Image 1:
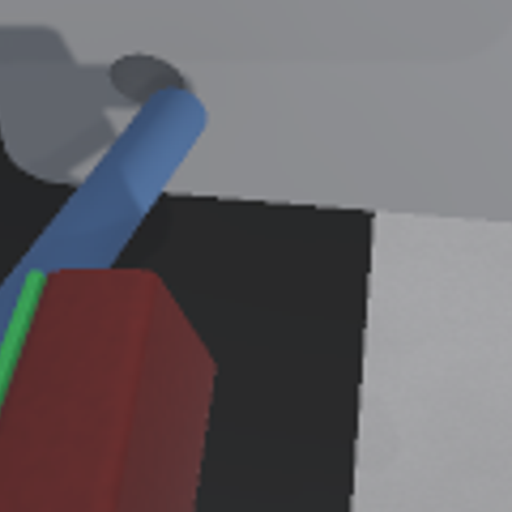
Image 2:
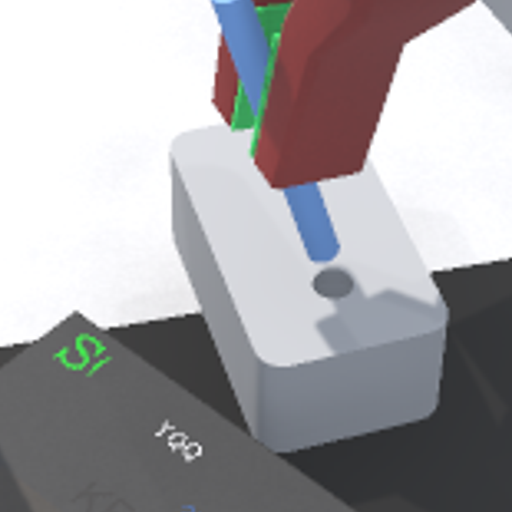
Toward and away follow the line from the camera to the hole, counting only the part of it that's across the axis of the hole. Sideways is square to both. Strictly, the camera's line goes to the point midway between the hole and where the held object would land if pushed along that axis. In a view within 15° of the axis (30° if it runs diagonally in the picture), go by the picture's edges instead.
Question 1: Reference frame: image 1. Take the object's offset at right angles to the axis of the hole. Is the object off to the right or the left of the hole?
It's off to the right.
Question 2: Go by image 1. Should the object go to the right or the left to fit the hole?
It should go to the left.
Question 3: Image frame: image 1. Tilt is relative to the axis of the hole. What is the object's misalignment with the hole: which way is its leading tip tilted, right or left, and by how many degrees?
Right, 7.8 degrees
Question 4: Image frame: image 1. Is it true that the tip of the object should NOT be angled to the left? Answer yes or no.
no
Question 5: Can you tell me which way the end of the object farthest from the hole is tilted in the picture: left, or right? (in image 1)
Left
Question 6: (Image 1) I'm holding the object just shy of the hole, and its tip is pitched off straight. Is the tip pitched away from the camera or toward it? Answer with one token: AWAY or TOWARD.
AWAY
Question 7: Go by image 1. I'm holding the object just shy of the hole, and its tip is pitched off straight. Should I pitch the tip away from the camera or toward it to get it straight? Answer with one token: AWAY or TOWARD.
TOWARD
